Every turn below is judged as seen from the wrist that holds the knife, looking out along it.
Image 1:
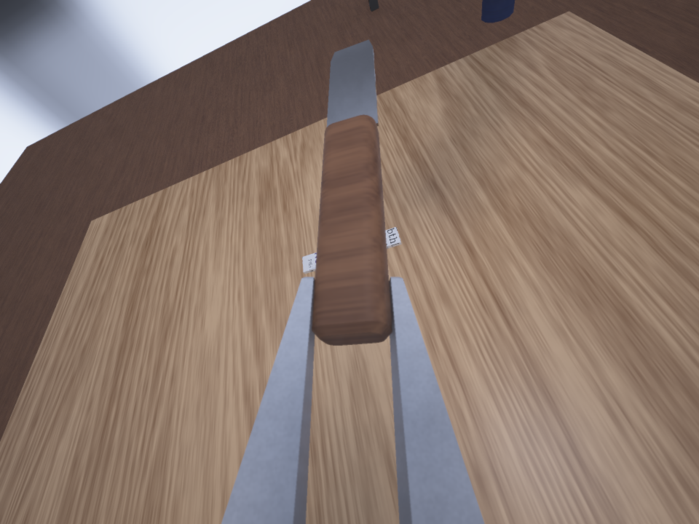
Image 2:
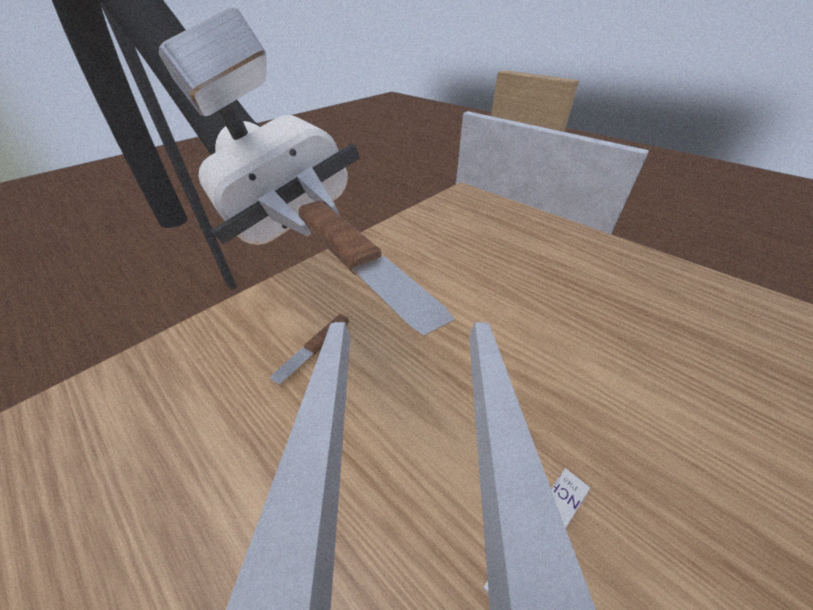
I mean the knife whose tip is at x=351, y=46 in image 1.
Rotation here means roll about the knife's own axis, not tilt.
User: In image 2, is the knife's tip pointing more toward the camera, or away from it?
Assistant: toward
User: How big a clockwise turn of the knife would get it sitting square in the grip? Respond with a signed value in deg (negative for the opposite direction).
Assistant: 17
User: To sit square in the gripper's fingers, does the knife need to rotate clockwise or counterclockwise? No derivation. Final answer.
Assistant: clockwise
